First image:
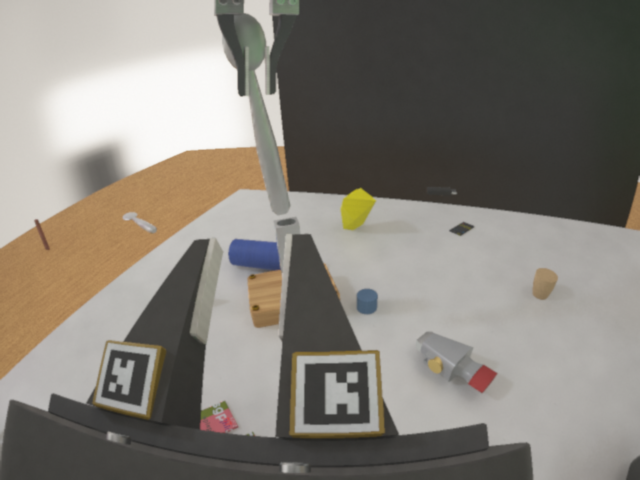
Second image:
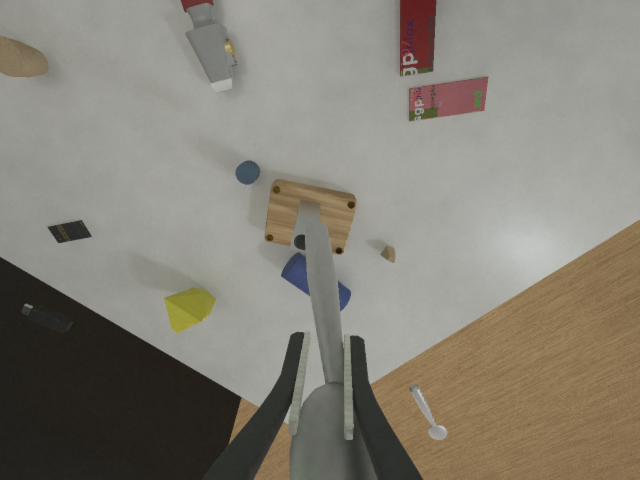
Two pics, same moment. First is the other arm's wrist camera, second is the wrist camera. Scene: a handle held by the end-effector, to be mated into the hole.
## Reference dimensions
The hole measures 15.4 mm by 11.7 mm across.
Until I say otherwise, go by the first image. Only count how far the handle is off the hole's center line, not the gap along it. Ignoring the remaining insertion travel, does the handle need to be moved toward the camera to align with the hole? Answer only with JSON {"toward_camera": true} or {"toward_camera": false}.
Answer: {"toward_camera": false}

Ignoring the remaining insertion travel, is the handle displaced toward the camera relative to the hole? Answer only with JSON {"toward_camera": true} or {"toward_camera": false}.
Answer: {"toward_camera": true}

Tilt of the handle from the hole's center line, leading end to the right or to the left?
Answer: right

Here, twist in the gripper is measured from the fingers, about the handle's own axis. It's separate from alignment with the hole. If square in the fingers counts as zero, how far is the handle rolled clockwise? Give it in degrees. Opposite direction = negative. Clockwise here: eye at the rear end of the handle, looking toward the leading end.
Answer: 20

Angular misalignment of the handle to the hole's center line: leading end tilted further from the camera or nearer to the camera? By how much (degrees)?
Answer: nearer, 4°

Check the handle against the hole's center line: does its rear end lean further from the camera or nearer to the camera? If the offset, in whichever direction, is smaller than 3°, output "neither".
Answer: further

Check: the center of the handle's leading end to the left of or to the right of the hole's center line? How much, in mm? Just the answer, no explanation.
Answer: left, 2.0 mm

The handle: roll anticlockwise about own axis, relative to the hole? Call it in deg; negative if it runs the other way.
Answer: -8

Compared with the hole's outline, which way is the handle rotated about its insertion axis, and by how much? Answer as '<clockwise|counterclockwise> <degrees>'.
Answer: clockwise 8
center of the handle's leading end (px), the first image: [282, 213]
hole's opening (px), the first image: [286, 222]
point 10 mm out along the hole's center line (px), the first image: [284, 210]
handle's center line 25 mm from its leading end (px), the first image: [274, 179]
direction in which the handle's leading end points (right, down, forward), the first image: [0.18, 0.89, 0.43]
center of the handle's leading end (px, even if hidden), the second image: [315, 226]
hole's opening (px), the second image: [304, 242]
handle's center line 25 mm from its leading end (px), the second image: [318, 248]
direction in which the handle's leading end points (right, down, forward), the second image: [-0.07, -0.52, 0.85]
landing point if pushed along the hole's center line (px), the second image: [316, 215]
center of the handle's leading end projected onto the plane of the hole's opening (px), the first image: [285, 235]
